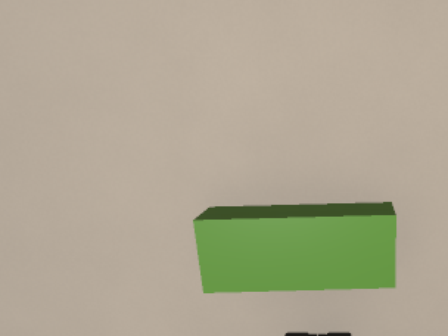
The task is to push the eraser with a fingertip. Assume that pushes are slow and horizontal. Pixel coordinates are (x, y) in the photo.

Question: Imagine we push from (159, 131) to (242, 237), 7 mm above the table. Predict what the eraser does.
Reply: It slides, and turns counterclockwise by about 25° (seen from above).
